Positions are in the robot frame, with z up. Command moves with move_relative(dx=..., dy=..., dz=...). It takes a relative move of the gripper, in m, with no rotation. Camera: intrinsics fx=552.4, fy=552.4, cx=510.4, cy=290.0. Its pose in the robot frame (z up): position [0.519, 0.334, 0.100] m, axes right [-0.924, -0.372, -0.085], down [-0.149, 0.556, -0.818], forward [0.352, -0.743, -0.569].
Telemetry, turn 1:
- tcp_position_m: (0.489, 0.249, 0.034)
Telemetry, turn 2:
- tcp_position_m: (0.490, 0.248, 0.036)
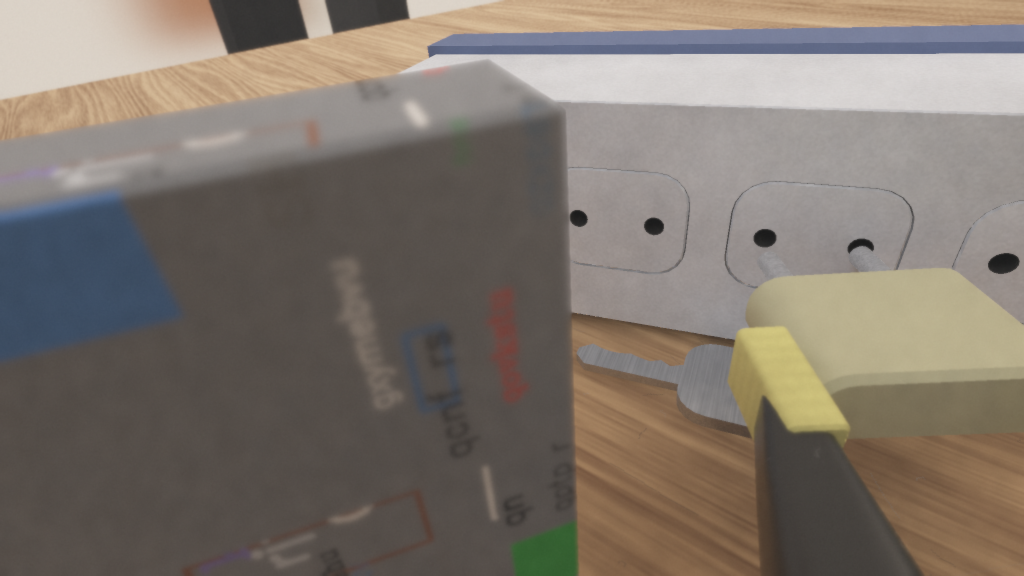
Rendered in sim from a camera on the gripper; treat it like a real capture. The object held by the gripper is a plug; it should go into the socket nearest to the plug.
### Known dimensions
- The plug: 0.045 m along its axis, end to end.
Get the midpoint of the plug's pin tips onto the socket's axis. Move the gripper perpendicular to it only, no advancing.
move_relative(dx=0.000, dy=0.000, dz=0.000)
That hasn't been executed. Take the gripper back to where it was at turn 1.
move_relative(dx=-0.001, dy=0.001, dz=-0.002)
